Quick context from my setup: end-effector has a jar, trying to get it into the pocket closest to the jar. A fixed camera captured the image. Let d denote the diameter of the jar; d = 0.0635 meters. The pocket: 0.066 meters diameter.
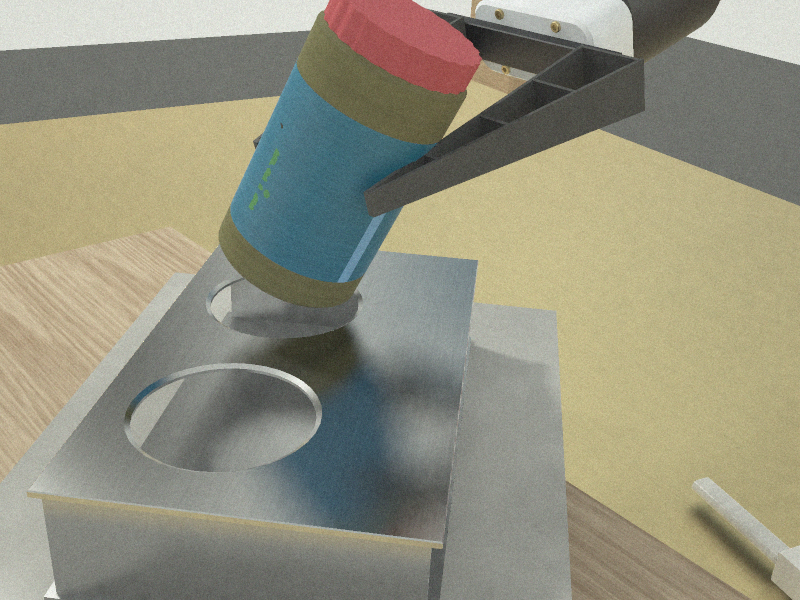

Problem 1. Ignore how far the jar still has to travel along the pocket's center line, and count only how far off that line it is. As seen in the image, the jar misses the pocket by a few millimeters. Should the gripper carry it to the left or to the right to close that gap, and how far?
To the left, 0.7 mm
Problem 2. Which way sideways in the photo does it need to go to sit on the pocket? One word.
left
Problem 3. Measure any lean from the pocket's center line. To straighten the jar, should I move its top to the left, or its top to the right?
Top to the left
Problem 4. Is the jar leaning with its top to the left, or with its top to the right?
Top to the right
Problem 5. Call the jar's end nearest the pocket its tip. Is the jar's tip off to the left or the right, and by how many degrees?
The left, 24°
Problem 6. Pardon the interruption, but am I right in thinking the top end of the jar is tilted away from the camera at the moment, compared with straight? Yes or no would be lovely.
No
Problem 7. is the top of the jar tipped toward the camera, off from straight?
yes
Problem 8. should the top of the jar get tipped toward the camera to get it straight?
no
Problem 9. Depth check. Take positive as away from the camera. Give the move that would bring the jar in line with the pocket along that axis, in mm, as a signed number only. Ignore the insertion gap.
+7.0
